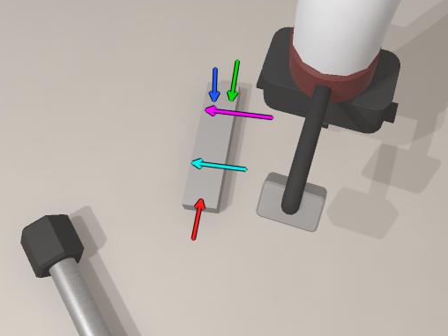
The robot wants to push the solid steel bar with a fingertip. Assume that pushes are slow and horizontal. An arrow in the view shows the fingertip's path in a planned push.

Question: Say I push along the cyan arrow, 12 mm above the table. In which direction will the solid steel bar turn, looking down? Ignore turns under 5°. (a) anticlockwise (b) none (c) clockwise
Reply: c
